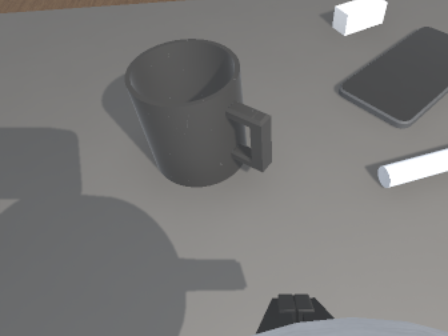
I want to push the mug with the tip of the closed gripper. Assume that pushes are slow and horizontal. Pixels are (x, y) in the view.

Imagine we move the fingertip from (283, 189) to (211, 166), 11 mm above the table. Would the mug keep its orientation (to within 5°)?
No
